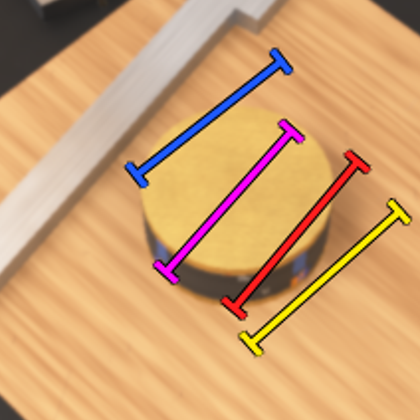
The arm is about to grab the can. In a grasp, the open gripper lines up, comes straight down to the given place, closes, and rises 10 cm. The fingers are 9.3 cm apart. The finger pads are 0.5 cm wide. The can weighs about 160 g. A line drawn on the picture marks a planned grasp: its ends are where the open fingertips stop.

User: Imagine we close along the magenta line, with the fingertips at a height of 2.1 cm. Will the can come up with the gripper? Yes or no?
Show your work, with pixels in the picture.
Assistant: Open fingertips: [166, 272] and [291, 131]
Way in: clear.
The fingers overlap it by 1.4 cm from their tips.
Width at the pads: 8.4 cm
Once gripped, the pads press on it head-on.
Weight: about 160 g
Center of mass: [237, 205], 0.3 cm horizontally from the middle of where it's gripped
The pads can hold that.
Answer: Yes
